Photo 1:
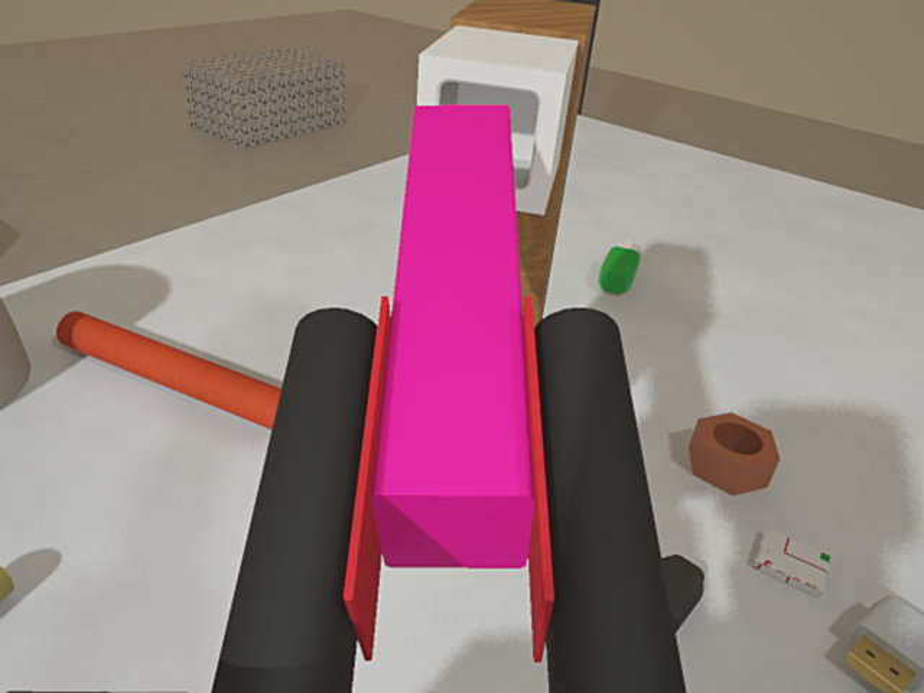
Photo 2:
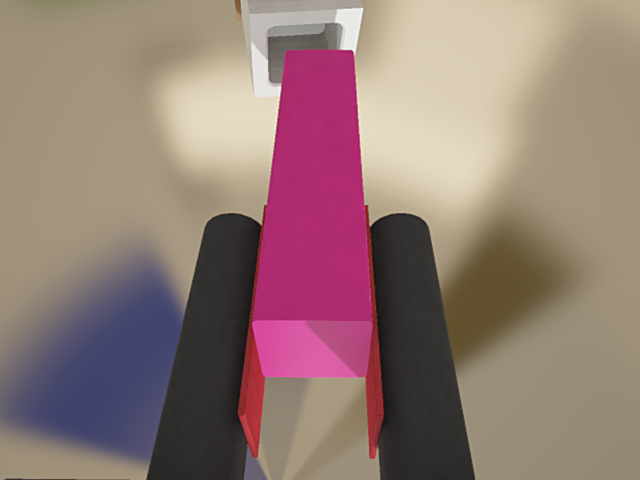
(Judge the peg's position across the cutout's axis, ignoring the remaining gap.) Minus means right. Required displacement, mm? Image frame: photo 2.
2.1 mm
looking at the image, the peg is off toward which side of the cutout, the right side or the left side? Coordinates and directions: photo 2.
the right side
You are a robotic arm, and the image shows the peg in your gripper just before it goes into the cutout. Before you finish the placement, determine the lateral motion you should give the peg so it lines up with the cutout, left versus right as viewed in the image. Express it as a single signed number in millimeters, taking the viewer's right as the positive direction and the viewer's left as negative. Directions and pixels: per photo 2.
-2.1 mm
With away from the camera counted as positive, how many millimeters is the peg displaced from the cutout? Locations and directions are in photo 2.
0.9 mm
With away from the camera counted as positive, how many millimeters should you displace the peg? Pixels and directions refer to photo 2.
-0.9 mm
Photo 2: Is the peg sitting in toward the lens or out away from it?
out
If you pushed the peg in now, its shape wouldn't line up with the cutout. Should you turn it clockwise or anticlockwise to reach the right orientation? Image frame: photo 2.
Turn it clockwise.
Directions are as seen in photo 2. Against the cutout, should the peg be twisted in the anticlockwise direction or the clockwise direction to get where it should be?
clockwise
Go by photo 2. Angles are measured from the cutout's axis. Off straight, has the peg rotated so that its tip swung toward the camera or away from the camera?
Away from the camera
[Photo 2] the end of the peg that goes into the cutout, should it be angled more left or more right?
left
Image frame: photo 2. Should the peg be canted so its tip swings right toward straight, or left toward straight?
Left
